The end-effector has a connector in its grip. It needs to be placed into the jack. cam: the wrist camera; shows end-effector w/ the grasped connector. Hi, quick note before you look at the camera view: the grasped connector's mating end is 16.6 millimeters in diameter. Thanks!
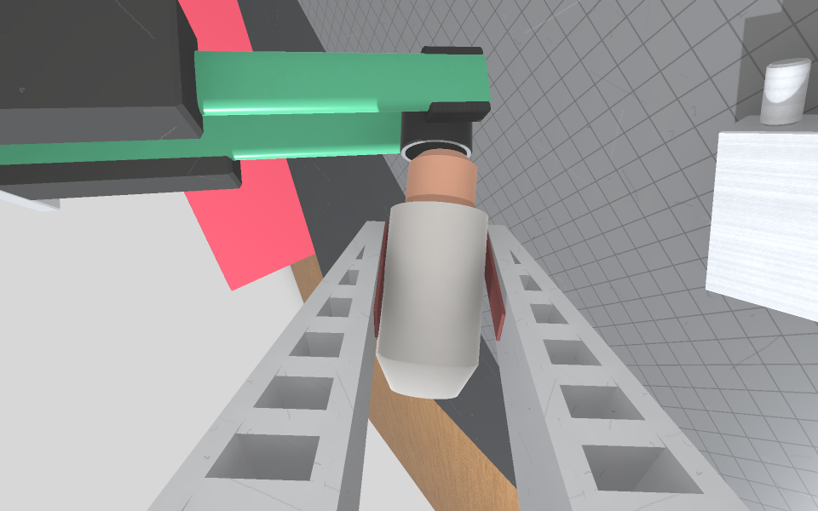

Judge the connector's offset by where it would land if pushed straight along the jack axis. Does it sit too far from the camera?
No.
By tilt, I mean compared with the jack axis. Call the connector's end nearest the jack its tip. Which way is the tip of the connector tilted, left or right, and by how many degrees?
Right, 4 degrees
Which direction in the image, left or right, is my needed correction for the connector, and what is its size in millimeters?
Left, 2.0 mm
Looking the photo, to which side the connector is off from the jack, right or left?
Right
